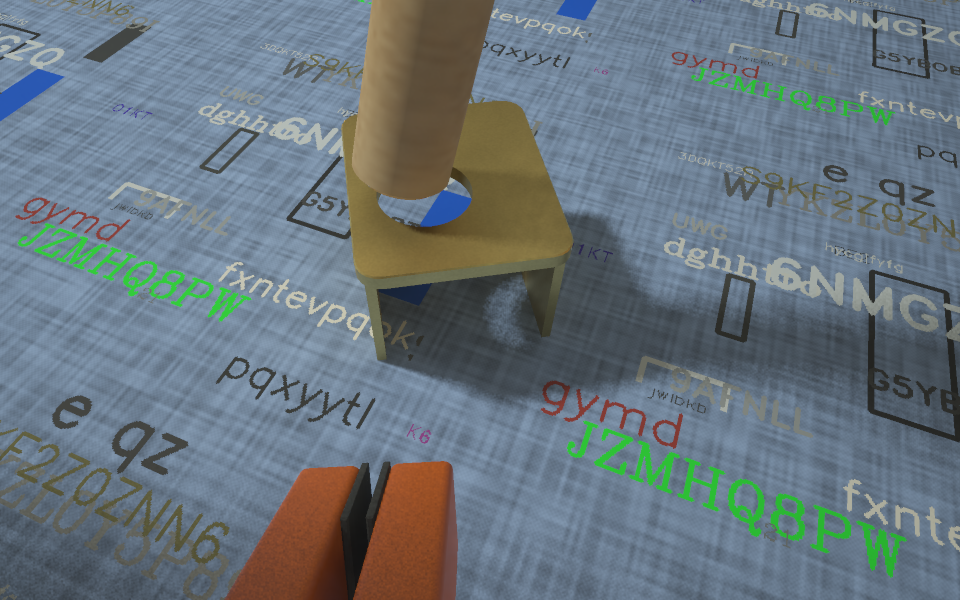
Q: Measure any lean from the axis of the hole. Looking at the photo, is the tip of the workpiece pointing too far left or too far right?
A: It's pointing too far left.

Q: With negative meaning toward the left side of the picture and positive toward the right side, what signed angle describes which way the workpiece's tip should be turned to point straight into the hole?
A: +12.9°

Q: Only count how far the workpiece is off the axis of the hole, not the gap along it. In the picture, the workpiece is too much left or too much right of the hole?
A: Too much left

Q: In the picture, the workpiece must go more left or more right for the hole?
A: More right

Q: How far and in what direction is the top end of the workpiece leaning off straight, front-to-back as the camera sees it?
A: 7.1° away from the camera

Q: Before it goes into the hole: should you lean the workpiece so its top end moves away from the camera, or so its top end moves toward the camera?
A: toward
